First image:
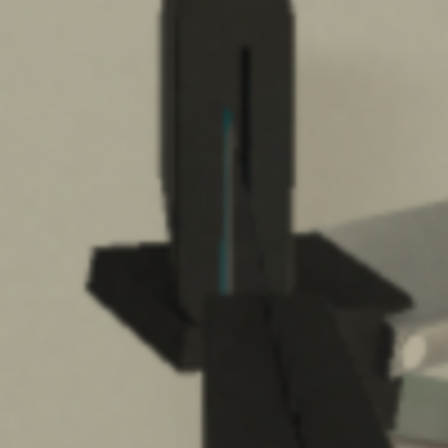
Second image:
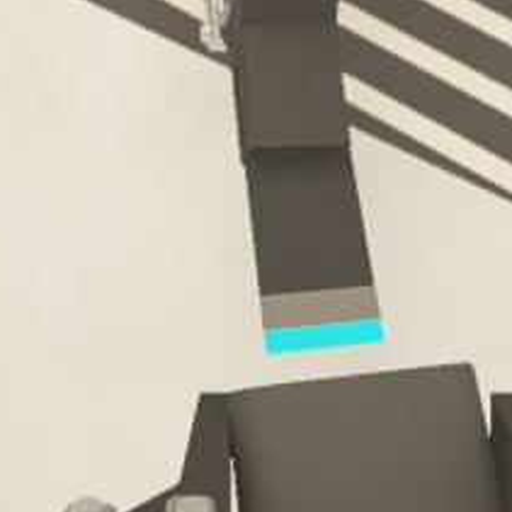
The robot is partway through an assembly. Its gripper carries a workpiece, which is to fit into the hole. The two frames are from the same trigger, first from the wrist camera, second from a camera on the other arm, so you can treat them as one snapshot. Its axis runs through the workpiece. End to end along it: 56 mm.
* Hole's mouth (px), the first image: (244, 143)
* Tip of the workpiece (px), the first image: (225, 202)
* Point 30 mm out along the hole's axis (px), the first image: (277, 282)
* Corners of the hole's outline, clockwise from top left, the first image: (240, 48), (249, 48), (247, 238), (238, 238)
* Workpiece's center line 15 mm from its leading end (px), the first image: (239, 273)
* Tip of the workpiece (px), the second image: (326, 348)
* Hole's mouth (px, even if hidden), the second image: (359, 376)
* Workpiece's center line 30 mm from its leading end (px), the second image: (302, 185)
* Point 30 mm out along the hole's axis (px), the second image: (331, 207)
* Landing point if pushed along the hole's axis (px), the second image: (331, 380)
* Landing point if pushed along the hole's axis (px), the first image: (220, 180)

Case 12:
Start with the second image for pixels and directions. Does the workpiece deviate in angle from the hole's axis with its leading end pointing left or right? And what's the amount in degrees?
0 degrees

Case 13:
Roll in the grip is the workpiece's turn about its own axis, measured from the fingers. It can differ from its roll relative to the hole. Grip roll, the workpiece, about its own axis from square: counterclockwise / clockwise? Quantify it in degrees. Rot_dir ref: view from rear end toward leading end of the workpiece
0 degrees

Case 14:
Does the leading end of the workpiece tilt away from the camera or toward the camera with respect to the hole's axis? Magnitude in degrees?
0 degrees

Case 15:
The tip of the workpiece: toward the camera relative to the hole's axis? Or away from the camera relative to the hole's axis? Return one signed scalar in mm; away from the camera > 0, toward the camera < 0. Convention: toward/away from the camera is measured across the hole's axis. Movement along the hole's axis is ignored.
1.4

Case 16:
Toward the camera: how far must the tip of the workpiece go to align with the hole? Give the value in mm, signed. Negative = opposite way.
1.4

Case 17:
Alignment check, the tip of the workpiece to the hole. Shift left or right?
Right

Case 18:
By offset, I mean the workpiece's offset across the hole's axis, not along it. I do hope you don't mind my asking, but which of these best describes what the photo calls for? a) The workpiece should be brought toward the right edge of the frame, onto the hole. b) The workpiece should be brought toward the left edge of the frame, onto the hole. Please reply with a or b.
a
